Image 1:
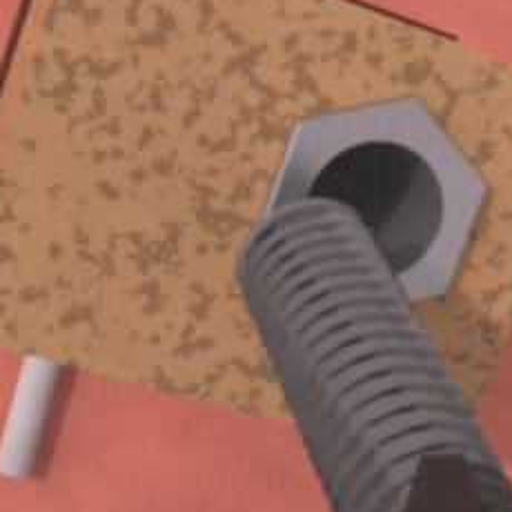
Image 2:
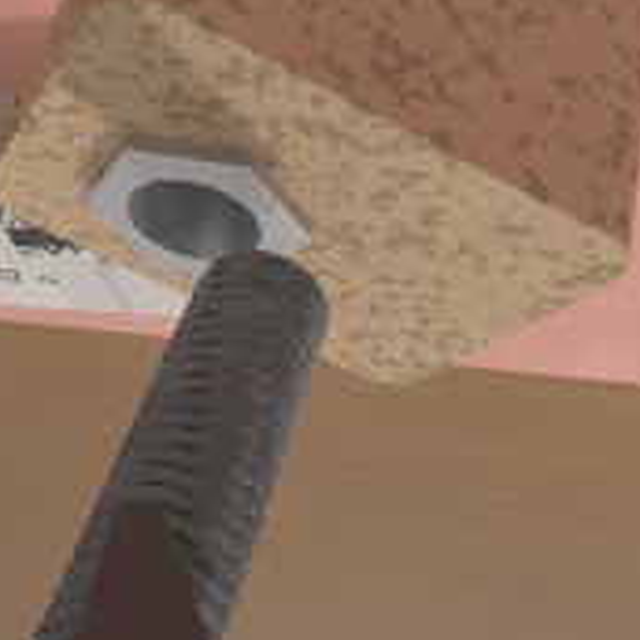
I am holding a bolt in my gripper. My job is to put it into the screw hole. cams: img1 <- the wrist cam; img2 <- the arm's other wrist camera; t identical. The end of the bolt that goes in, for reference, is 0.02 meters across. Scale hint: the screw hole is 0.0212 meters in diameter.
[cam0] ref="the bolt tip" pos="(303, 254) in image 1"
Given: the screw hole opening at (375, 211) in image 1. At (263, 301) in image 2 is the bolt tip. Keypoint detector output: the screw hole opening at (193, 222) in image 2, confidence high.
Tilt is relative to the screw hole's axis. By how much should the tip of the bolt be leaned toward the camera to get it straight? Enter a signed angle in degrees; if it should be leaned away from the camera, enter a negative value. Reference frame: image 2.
20°
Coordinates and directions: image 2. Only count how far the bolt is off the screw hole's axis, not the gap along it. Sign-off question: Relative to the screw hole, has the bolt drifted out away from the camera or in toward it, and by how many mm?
In toward the camera, 2.9 mm
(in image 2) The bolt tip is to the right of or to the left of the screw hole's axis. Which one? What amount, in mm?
right, 13.2 mm
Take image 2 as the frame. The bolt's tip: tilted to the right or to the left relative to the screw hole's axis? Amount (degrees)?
right, 5 deg
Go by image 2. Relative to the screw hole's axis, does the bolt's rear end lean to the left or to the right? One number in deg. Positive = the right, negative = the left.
-5
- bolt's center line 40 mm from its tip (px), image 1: (400, 457)
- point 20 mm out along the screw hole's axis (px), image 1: (415, 247)
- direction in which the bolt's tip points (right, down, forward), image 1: [-0.35, -0.59, 0.73]
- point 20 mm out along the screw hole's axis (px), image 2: (158, 334)
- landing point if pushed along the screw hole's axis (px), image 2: (281, 236)
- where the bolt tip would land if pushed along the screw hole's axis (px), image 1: (286, 233)
